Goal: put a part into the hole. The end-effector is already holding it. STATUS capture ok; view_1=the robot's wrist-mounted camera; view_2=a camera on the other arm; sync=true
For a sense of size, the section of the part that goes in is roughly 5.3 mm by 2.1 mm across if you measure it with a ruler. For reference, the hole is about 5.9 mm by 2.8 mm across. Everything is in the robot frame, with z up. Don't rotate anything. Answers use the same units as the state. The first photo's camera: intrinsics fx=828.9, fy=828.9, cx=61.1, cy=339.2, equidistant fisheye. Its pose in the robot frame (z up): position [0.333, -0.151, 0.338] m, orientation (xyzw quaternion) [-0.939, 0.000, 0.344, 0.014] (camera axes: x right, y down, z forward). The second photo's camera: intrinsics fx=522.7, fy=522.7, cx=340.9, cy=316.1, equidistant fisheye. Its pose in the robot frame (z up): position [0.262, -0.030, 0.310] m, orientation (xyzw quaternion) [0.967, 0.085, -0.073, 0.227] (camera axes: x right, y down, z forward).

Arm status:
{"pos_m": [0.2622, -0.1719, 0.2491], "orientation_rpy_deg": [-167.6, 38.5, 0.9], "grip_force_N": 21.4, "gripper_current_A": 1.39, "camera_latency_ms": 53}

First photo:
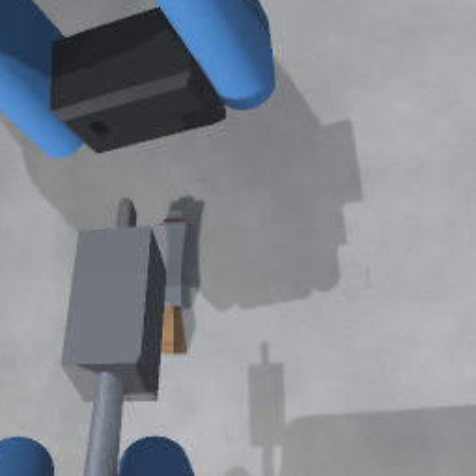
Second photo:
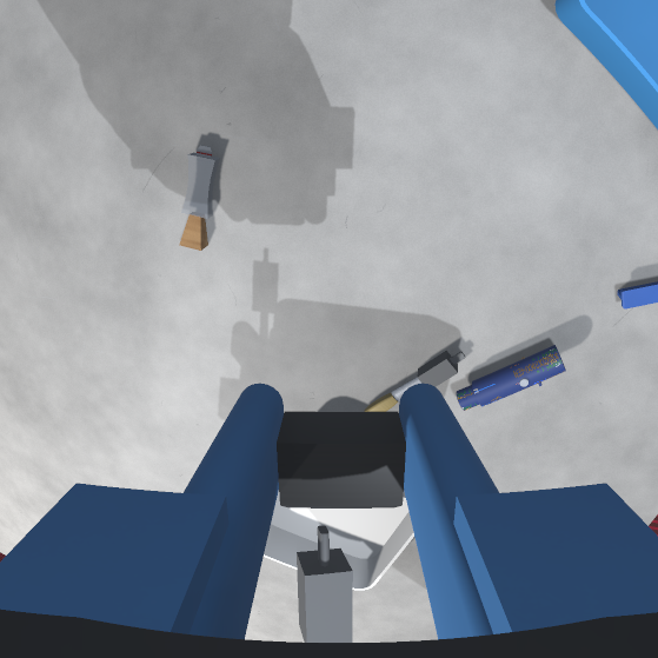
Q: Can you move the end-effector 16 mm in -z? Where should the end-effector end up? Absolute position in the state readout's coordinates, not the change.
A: [0.2622, -0.1719, 0.2331]
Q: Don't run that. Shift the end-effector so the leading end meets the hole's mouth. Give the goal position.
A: [0.2583, -0.1587, 0.2512]
